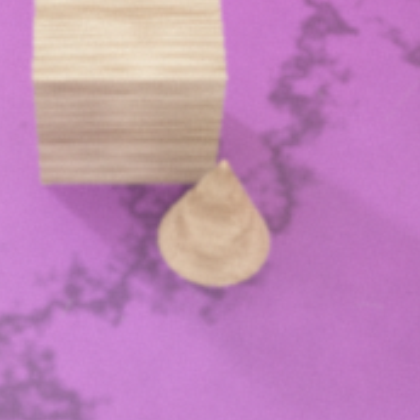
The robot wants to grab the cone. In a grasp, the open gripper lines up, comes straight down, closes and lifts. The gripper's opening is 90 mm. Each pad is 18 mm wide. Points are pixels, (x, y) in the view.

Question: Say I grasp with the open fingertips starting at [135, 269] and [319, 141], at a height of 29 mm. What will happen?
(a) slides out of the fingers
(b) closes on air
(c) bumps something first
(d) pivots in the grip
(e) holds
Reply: e
